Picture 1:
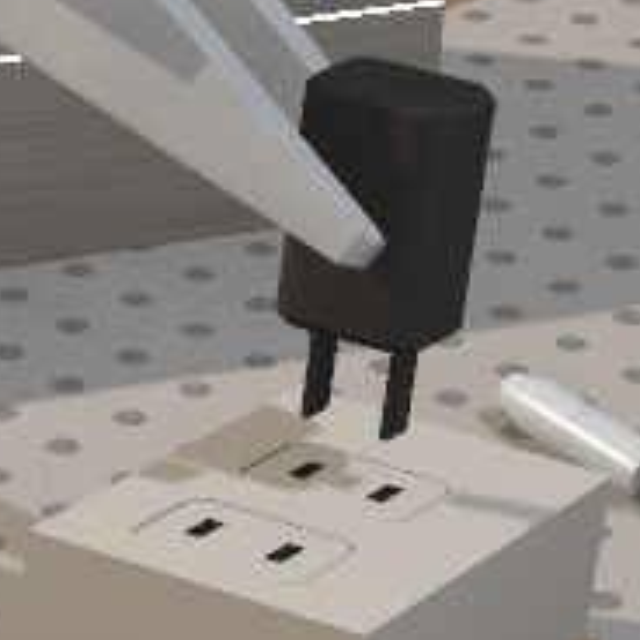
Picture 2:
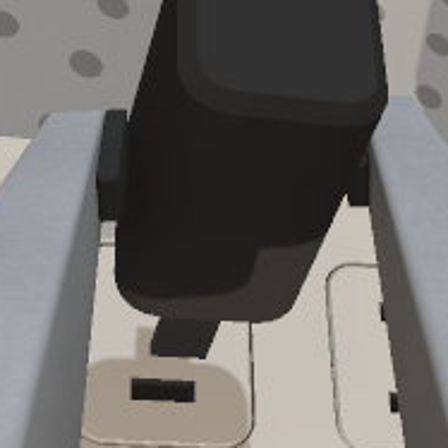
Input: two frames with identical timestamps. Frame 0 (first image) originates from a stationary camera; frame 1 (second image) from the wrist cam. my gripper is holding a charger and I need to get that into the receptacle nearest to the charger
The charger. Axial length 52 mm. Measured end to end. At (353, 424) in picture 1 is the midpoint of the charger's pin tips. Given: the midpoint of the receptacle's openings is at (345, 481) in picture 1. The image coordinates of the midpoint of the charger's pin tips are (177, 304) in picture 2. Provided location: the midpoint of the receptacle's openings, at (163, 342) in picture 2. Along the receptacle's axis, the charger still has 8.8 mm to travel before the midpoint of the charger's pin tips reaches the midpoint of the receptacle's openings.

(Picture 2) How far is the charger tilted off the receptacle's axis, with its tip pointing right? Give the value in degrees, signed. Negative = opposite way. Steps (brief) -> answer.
Tip at (177, 304)
50 mm back along its center line: (281, 20)
If it were straight, that would be at (284, 20)
The difference has a component of 2.9 px left
At about 10.74 px/mm, that's 2.9 / 10.74 = 0.3 mm
Its back end leans asin(0.3 / 50) = 0° that way
=> 0
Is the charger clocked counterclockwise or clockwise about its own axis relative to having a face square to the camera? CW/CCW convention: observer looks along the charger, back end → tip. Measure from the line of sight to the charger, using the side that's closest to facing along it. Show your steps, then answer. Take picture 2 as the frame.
Across its tip, its midline runs from (149, 302) to (204, 306)
Square to the camera, that would run from (151, 295) to (202, 313)
So it's rolled about 18° counterclockwise
=> Counterclockwise
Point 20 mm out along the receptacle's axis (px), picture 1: (364, 352)
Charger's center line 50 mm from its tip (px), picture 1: (400, 92)
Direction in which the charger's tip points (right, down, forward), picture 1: [-0.11, 0.92, 0.36]
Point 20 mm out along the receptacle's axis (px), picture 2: (198, 249)
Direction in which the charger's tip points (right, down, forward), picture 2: [-0.30, 0.67, 0.68]
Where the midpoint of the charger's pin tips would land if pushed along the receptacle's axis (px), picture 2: (162, 343)
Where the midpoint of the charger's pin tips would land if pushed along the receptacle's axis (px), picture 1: (345, 481)
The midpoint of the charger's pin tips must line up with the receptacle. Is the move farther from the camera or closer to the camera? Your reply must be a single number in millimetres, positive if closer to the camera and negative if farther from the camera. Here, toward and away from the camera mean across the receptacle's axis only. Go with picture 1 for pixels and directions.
0.2
